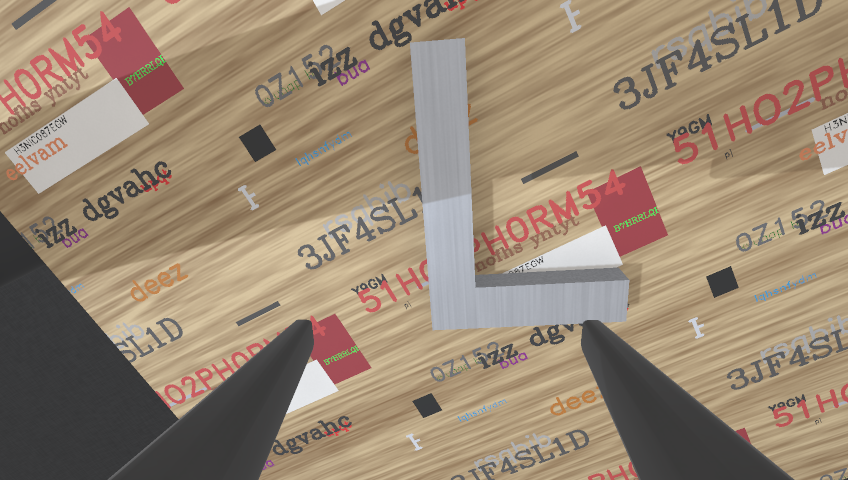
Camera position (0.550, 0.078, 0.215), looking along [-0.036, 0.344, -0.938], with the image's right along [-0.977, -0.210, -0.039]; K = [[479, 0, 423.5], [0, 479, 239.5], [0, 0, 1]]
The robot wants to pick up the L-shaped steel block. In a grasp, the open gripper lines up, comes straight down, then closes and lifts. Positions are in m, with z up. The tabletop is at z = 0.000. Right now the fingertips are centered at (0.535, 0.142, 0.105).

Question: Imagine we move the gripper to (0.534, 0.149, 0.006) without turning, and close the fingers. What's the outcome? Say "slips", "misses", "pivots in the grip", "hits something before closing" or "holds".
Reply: holds

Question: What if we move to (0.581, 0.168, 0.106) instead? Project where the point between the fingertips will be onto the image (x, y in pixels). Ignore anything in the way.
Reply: (260, 381)

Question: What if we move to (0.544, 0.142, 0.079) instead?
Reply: (417, 283)
